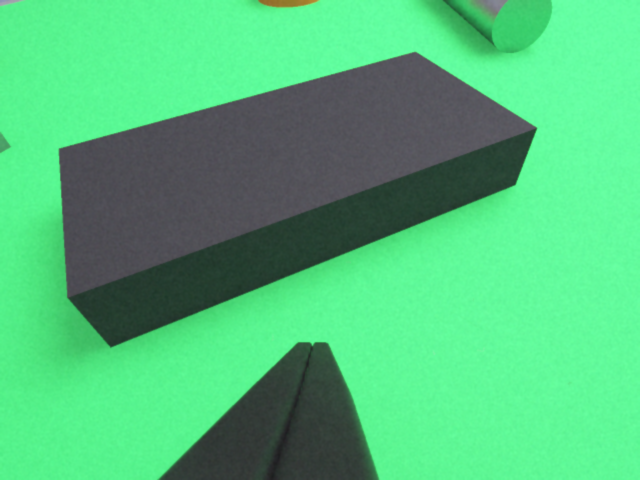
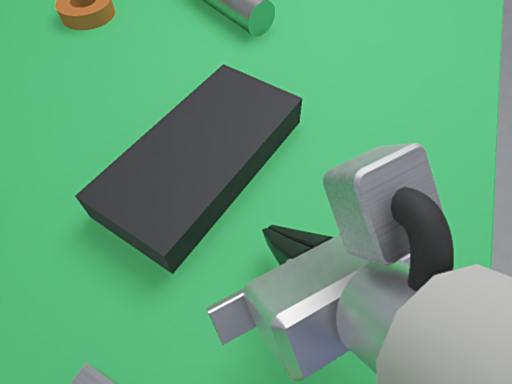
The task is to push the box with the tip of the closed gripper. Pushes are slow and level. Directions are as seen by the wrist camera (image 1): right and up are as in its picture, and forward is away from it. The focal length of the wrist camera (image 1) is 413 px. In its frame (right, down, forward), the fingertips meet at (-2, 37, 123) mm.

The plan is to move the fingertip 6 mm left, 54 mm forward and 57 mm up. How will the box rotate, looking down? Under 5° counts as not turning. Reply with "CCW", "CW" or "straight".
straight

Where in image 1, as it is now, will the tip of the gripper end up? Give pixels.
(300, 191)

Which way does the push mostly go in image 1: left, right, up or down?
up
